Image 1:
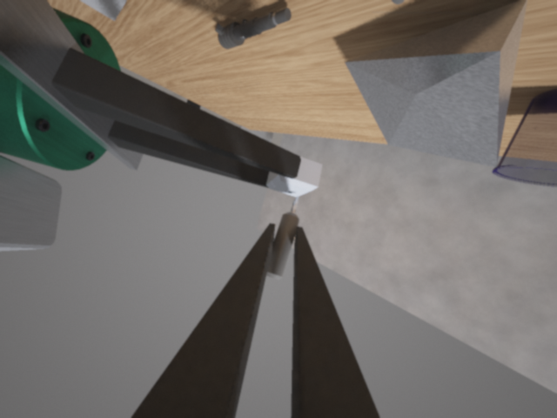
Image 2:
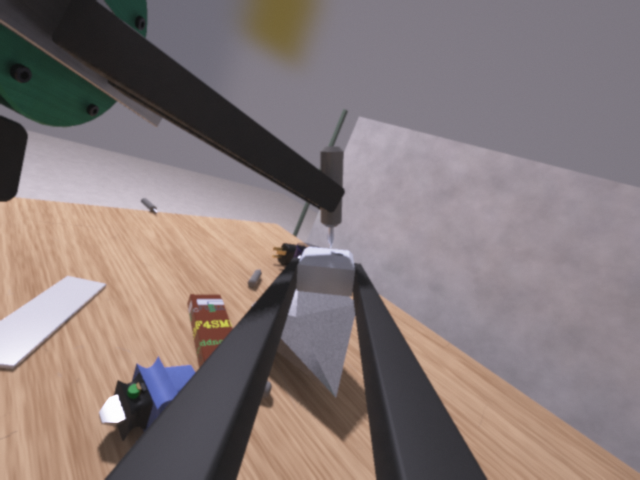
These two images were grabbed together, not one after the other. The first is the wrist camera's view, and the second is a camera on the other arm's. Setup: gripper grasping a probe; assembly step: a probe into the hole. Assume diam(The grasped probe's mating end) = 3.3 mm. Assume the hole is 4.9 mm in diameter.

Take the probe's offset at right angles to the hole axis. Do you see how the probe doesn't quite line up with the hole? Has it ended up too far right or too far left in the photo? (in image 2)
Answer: It's ended up too far left.
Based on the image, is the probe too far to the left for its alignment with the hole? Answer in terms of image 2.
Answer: Yes
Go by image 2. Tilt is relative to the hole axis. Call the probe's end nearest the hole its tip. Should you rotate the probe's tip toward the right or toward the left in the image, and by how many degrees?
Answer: Toward the left, 3.9°
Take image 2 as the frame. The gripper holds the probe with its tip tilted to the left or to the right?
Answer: The tip is tilted to the right.
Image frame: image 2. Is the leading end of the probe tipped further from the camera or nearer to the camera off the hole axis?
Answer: Further
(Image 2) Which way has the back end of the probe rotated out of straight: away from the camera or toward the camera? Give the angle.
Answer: Toward the camera, 7.4°
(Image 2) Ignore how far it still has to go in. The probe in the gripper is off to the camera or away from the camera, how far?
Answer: Away from the camera, 5 mm.
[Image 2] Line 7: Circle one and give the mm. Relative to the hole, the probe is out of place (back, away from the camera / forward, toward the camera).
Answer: Back, away from the camera, 5 mm
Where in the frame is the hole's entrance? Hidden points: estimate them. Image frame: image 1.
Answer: [288, 192]
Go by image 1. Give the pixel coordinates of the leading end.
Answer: [298, 195]
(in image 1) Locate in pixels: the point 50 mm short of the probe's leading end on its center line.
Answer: [272, 277]
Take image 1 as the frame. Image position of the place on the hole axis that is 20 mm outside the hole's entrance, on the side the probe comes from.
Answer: [281, 223]
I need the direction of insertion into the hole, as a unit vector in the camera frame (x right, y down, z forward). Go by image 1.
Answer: [0.21, -0.96, 0.18]
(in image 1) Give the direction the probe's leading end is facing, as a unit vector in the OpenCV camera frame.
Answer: [0.31, -0.91, 0.28]
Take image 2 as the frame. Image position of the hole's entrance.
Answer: [338, 254]
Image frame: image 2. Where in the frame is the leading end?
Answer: [330, 247]
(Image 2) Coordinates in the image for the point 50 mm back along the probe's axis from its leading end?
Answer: [332, 146]
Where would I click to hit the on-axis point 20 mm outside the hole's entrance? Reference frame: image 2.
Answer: [342, 215]
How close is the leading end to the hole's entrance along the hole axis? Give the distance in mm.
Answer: 2 mm
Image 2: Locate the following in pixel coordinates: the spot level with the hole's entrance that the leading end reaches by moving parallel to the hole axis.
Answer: [330, 250]
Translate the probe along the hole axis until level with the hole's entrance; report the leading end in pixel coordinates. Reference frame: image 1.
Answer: [298, 193]
